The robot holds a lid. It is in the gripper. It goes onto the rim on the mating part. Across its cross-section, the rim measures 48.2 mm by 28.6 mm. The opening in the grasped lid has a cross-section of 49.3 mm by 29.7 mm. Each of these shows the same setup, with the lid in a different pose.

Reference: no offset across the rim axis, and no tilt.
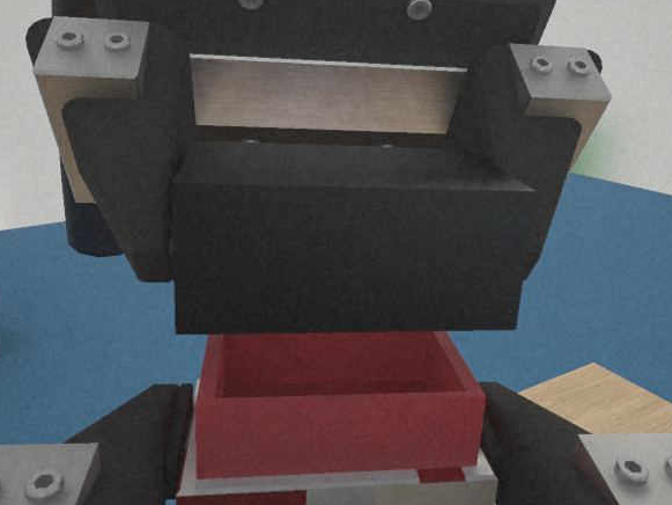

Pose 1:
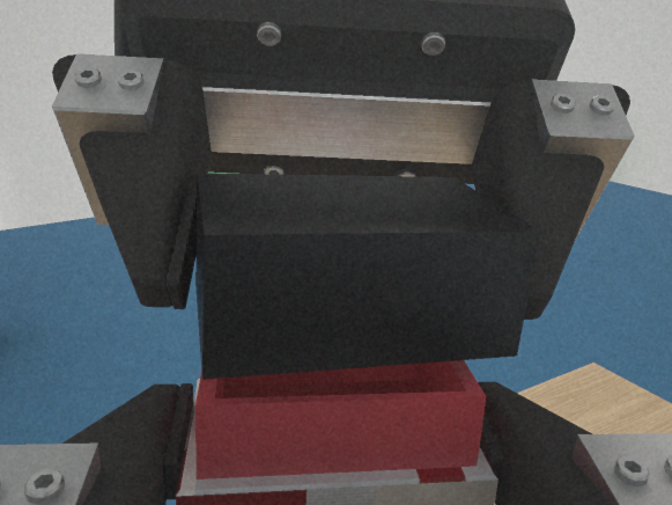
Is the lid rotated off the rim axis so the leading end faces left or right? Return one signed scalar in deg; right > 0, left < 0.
-2

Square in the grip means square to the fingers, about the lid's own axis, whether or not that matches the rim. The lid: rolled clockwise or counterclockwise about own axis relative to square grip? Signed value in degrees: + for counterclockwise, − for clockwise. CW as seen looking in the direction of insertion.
13

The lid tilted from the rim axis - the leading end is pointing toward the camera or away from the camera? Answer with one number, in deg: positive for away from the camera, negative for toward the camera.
1

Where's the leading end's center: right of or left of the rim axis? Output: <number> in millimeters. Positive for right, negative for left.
1.3

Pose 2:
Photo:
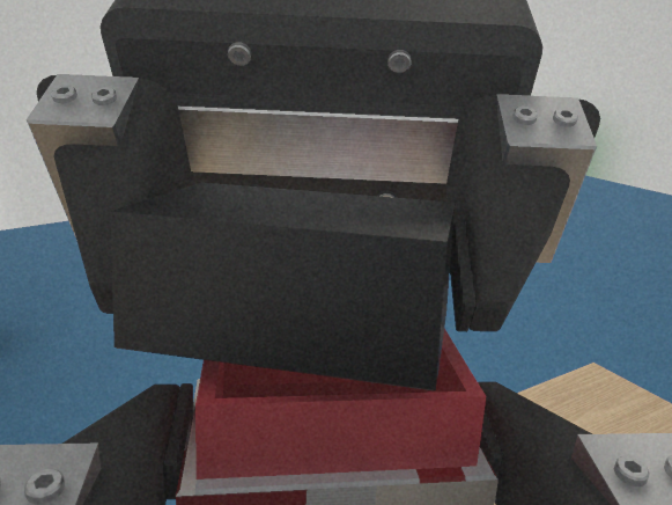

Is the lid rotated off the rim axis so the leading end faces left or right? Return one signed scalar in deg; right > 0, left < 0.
1

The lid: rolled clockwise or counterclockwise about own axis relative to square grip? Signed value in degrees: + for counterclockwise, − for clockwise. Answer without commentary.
-11

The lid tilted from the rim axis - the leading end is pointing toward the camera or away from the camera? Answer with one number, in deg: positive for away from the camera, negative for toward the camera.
-5

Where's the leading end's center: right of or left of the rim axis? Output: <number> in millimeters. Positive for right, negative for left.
-7.5

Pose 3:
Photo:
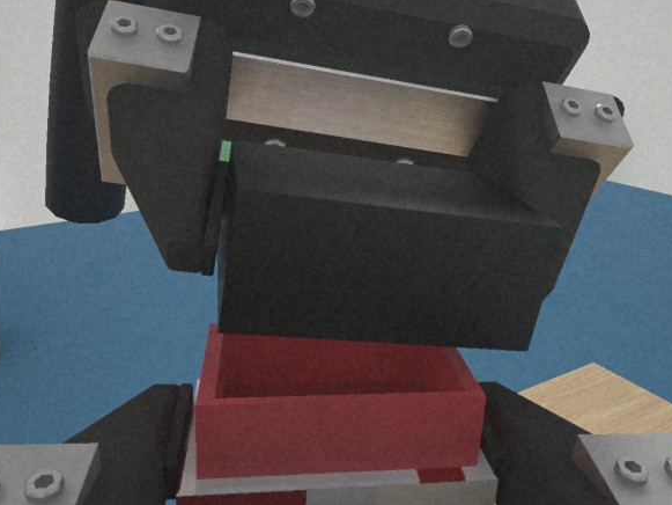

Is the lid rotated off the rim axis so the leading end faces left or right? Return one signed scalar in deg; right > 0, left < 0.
-7

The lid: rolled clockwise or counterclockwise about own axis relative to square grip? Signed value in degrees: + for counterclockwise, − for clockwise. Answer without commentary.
4

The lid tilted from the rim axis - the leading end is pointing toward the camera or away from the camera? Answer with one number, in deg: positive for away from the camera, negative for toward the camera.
0

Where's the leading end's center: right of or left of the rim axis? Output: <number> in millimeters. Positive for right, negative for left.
3.9

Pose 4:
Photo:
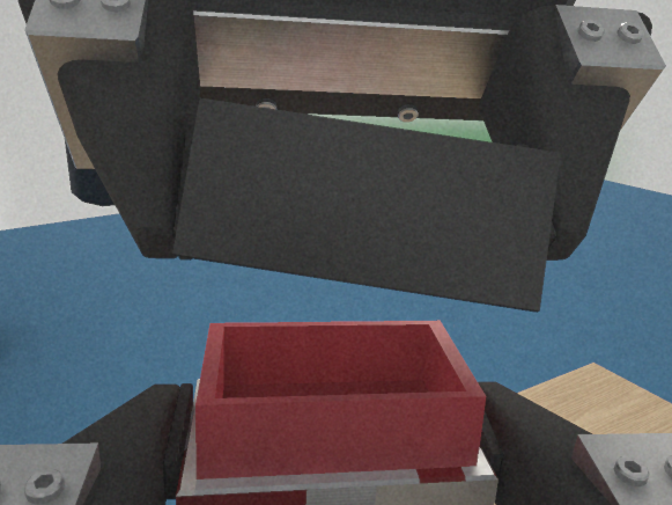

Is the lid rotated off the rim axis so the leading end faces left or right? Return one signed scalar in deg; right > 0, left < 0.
-5

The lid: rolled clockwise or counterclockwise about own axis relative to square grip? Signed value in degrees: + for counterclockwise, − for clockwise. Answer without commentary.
-9

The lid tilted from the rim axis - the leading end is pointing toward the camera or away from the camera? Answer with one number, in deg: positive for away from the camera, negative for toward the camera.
-20

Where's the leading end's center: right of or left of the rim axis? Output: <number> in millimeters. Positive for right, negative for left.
2.6

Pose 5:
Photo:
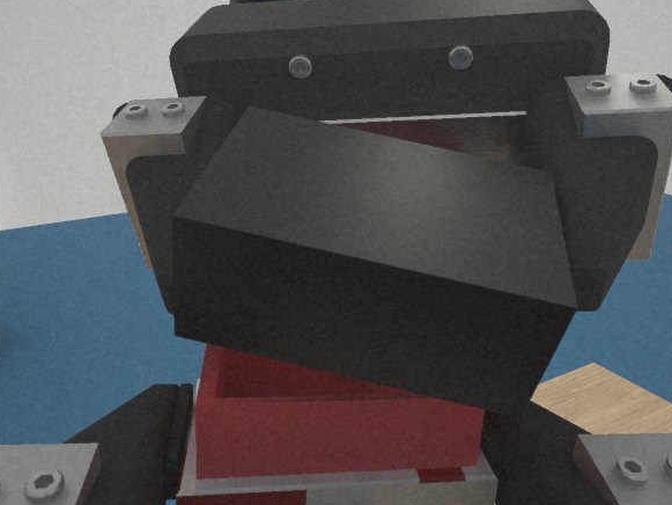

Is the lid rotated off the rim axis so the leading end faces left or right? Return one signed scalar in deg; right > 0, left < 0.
-6

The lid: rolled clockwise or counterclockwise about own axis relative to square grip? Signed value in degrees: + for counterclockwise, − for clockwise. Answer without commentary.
-5

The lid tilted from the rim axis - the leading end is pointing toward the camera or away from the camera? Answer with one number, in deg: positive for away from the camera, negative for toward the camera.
20

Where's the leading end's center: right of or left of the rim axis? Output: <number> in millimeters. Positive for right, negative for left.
4.0

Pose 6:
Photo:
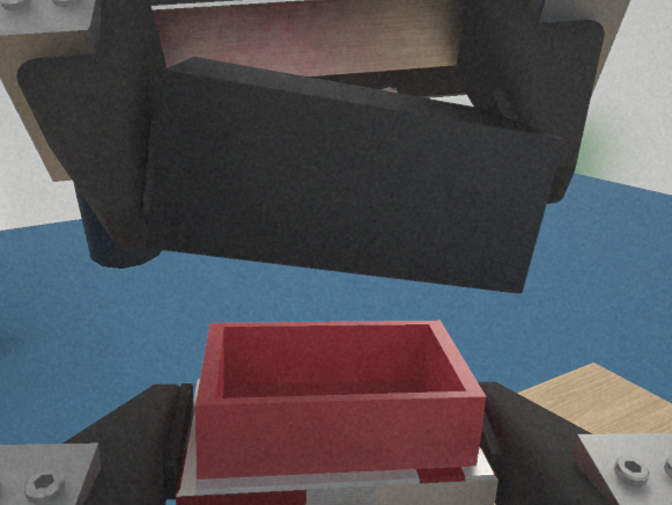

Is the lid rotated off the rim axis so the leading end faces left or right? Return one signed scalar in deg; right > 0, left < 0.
-7

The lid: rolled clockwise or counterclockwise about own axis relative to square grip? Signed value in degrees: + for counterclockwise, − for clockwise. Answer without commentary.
0

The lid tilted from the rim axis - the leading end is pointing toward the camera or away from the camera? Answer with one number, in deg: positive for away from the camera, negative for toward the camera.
-1

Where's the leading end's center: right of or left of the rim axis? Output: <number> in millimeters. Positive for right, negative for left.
-1.9

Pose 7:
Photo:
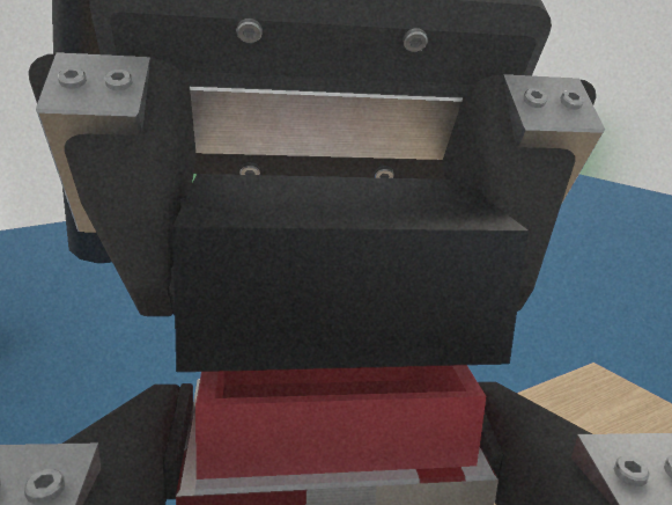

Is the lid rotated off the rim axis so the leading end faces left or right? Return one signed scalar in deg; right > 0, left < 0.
0

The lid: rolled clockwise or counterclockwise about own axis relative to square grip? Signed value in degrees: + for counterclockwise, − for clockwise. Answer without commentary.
0

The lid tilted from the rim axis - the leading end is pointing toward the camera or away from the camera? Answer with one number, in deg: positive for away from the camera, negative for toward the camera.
0

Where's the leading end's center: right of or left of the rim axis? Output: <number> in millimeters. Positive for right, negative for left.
-0.1
